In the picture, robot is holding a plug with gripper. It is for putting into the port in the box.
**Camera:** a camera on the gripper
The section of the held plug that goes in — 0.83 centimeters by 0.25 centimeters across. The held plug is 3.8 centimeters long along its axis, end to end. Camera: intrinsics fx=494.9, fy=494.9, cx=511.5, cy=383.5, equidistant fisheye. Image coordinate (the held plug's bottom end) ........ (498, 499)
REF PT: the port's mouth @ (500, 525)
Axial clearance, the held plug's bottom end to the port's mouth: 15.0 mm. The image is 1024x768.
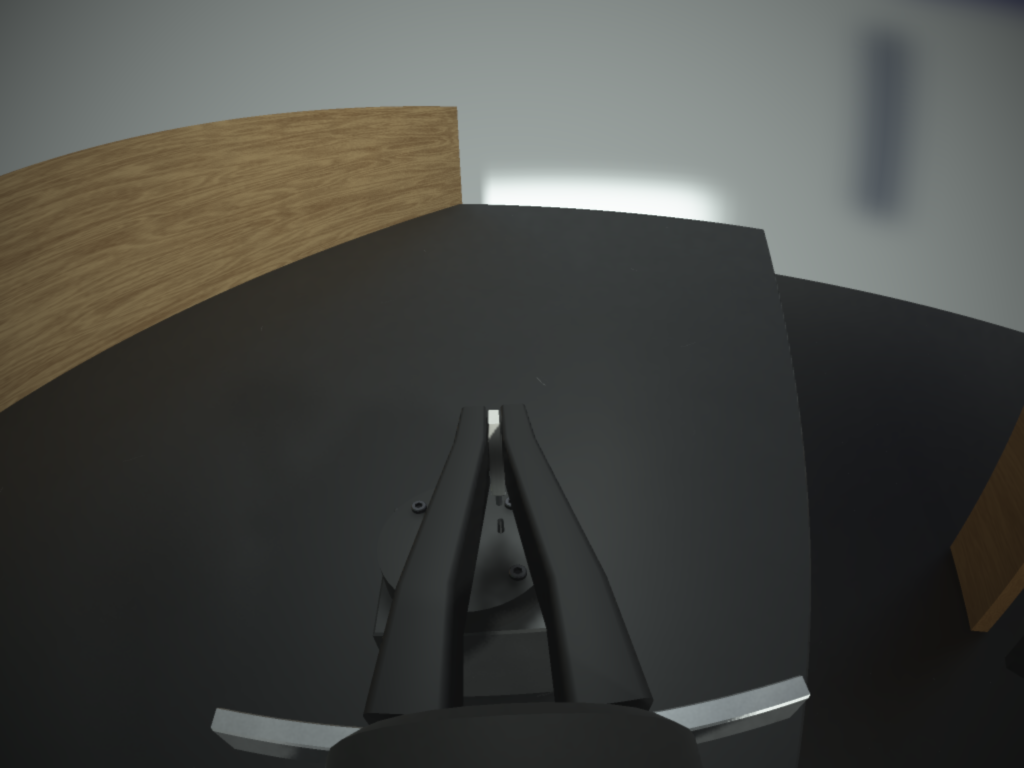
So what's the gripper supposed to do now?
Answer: It's lined up and straight, so guide it straight in.

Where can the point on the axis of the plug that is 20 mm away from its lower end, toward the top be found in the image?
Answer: (496, 458)

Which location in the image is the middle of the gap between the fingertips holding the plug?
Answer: (494, 429)

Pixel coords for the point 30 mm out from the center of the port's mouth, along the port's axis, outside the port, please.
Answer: (496, 469)

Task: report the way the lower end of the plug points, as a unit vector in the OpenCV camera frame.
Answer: [0.03, 0.87, 0.49]

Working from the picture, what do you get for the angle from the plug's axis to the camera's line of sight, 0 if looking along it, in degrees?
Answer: 47.6°

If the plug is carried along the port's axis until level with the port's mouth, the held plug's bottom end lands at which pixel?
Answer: (500, 525)

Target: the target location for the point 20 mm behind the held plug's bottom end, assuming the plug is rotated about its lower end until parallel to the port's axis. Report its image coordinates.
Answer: (496, 458)

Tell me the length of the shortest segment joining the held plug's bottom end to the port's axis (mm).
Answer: 0 mm
